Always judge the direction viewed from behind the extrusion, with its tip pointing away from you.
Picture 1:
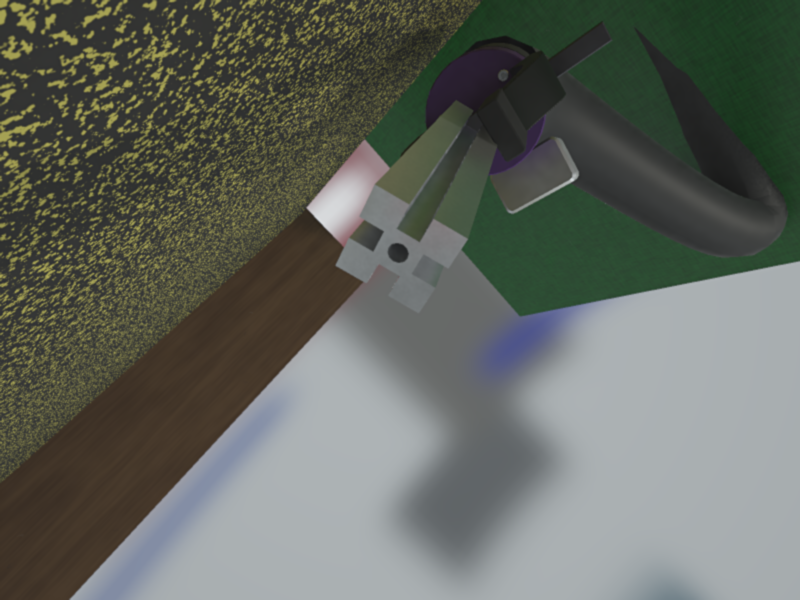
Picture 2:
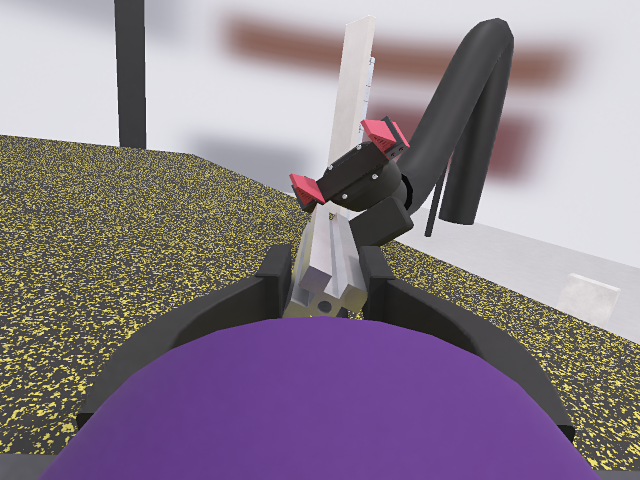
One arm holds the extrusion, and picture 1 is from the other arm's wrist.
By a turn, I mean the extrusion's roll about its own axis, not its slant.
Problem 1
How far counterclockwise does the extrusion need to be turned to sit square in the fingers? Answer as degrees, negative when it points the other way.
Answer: 26
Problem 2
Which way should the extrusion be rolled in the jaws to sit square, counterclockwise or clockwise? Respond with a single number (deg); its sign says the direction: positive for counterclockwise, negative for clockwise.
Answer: 26
